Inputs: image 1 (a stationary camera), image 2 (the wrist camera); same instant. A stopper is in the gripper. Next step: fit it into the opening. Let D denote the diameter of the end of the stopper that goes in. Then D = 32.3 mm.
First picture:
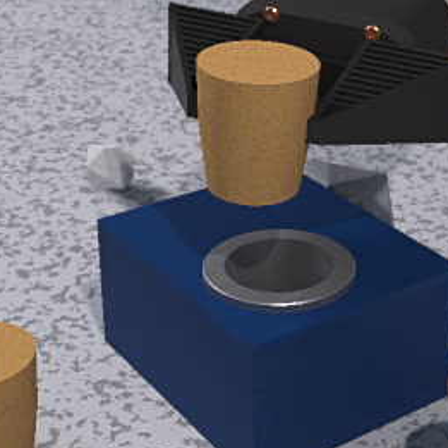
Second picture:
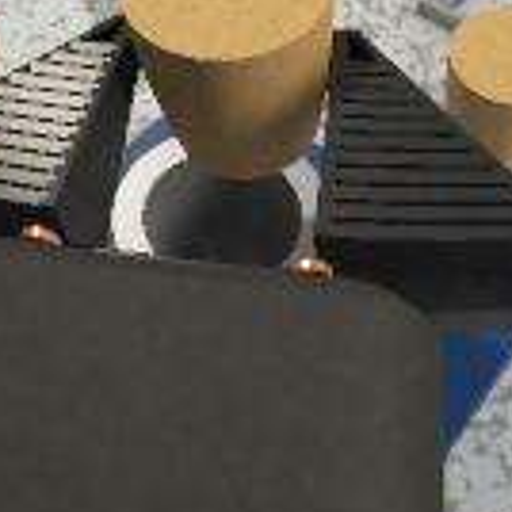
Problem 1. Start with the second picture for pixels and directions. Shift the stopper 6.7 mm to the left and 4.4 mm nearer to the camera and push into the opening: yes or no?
No. Swing the stopper's back end 3° to the right, pivoting on its bottom. Then make that move, and slide it straight in.
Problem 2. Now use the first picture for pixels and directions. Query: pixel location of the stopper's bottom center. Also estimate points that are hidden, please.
(253, 184)
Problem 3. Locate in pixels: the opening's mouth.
(279, 264)
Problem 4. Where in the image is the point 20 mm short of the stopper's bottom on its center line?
(256, 120)
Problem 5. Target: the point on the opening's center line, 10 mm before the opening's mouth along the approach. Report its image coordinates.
(279, 234)
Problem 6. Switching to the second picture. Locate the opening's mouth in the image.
(221, 215)
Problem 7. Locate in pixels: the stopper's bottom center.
(246, 119)
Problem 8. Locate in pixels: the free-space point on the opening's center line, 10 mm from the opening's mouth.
(218, 190)
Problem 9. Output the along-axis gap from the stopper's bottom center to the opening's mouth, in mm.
28.0 mm
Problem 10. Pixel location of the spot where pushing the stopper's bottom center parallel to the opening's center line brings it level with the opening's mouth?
(252, 195)
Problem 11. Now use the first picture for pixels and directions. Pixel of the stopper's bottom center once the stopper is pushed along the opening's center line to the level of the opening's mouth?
(254, 269)
